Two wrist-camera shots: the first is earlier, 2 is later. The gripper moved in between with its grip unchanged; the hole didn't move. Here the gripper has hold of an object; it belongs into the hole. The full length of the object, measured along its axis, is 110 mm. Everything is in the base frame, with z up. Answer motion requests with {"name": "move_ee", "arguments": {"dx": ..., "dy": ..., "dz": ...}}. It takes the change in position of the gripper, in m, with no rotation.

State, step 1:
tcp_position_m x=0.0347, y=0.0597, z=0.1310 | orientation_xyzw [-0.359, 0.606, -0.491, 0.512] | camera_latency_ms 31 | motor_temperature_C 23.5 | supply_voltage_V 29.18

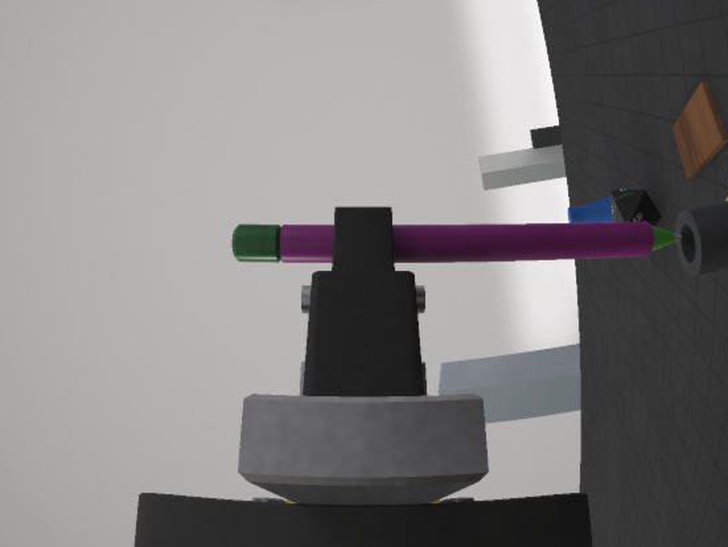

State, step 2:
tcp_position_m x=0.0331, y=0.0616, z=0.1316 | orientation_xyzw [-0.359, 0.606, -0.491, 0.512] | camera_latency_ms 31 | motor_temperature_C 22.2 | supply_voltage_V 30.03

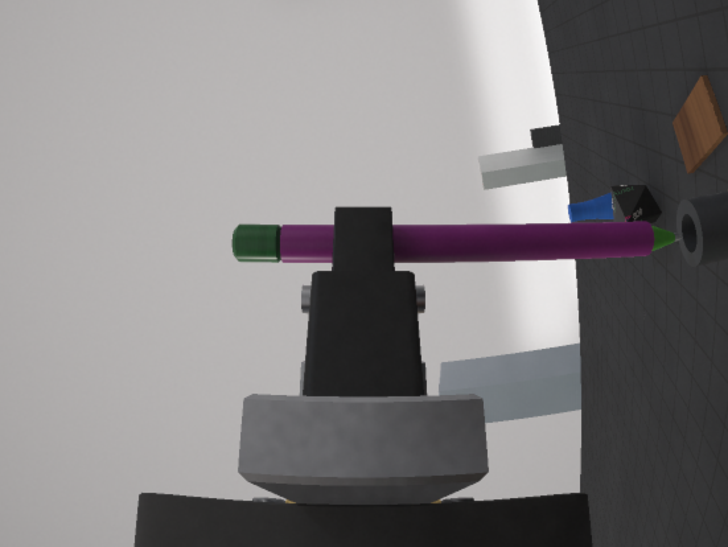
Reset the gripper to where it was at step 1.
{"name": "move_ee", "arguments": {"dx": 0.0016, "dy": -0.0019, "dz": -0.0006}}
